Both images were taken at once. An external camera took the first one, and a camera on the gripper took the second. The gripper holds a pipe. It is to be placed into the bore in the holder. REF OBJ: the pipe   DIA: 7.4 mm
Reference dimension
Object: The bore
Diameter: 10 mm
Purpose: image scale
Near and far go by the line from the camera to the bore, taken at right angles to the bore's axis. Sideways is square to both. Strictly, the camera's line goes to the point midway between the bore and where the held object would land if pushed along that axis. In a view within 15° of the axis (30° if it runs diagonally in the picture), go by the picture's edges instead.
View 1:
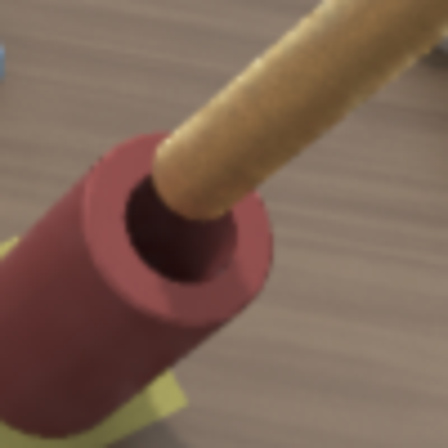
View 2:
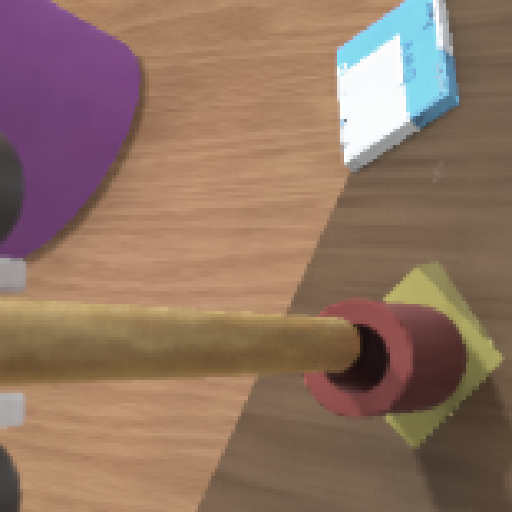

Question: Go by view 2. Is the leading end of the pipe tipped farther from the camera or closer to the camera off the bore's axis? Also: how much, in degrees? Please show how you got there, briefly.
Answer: If it were straight, the pipe would be seen about 19° from end-on
It's seen about 18° from end-on
Its tail end leans 19 - 18 = 1° closer to the camera, so its leading end points farther from the camera
So: Farther, 1°

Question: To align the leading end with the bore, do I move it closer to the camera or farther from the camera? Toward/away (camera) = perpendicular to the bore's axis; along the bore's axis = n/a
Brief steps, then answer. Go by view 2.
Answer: View 2: leading end at (334, 344), bore at (355, 358)
View 1: leading end at (195, 177), bore at (181, 226)
Let g be the gap along the axis, d the offset away from view 2's camera, and s the offset downward in view 2
s ≈ -2.0 mm
In view 2 it looks 2.8 mm out along the axis: 0.32 g + 0.95 d + 0.01 s = 2.8
In view 1 it looks 3.4 mm out along the axis: 0.55 g - 0.43 d - 0.72 s = 3.4
Solving: g = 4.7 mm, d = 1.4 mm
So: Closer

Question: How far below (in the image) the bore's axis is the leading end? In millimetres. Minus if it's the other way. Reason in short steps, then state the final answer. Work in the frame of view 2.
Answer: Leading end at (334, 344), bore at (355, 358)
Gap along the axis ≈ 4.7 mm
Pushed straight in, it lands at (345, 344)
Its miss has a component of 13.9 px up in the image
Scale that way ≈ 7.14 px/mm
Offset = 13.9 / 7.14 = 1.9 mm
So: -1.9

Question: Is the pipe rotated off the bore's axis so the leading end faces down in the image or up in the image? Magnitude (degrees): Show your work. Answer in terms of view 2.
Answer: Leading end at (334, 344)
50 mm back along its center line: (194, 343)
If it were straight, that would be at (181, 343)
The difference has a component of 0.5 px down in the image
At about 9.22 px/mm, that's 0.5 / 9.22 = 0.1 mm
Its tail end leans asin(0.1 / 50) = 0° that way
So: 0°
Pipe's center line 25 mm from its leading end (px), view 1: (350, 47)
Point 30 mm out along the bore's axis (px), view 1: (356, 71)
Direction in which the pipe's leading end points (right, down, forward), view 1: [-0.52, 0.40, 0.75]
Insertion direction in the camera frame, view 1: [-0.50, 0.41, 0.76]
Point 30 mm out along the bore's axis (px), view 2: (277, 359)
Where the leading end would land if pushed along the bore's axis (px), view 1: (170, 199)

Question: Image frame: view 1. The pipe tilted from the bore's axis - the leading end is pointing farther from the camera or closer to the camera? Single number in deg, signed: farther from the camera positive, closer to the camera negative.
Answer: -1

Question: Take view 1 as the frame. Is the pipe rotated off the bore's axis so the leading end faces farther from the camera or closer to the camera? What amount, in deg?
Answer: Closer, 1°
